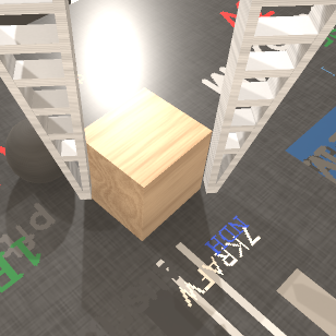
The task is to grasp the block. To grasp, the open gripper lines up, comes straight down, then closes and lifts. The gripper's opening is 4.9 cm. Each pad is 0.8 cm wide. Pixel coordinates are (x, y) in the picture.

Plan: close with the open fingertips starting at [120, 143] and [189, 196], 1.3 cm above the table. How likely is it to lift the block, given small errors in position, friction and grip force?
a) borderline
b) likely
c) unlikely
b
